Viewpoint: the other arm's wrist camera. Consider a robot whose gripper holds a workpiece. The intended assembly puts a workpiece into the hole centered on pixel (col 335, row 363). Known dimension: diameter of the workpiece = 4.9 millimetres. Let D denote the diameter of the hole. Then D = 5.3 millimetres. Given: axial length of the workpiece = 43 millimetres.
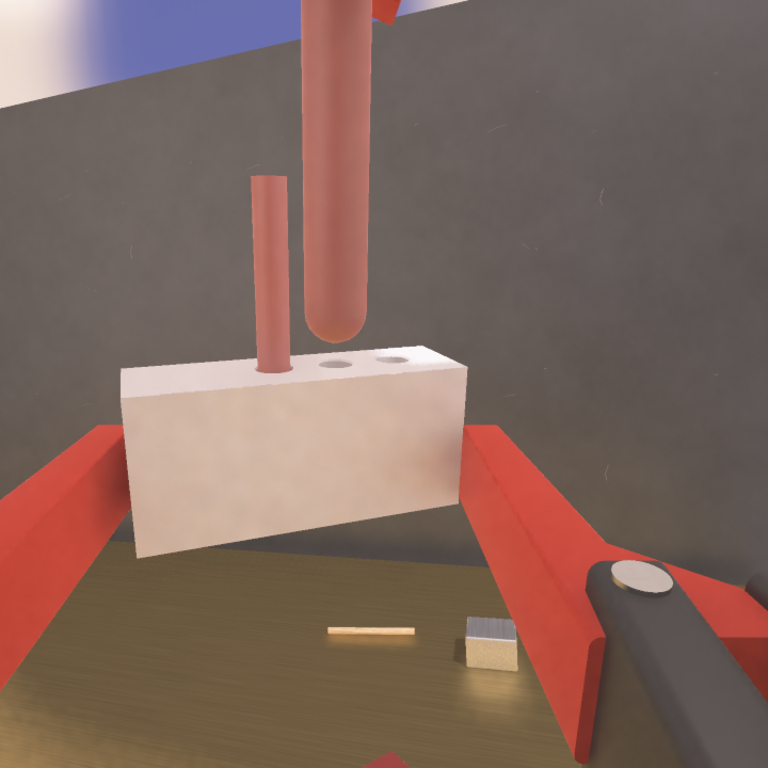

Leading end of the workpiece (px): (335, 341)
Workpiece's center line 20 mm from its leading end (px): (336, 63)
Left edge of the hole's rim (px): (318, 363)
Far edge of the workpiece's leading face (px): (335, 338)
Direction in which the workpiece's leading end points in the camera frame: [0.00, 0.96, 0.28]
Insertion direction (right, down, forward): [0.00, 0.96, 0.28]
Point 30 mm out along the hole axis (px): (335, 156)
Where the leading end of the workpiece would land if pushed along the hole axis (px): (334, 487)

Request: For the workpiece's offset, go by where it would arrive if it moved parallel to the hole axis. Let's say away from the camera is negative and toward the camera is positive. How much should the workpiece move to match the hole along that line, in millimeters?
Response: -42.9 mm

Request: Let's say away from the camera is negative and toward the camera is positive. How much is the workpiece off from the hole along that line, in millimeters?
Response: +42.9 mm

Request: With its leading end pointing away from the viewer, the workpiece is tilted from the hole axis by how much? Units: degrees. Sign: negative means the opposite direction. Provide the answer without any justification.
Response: -0.1
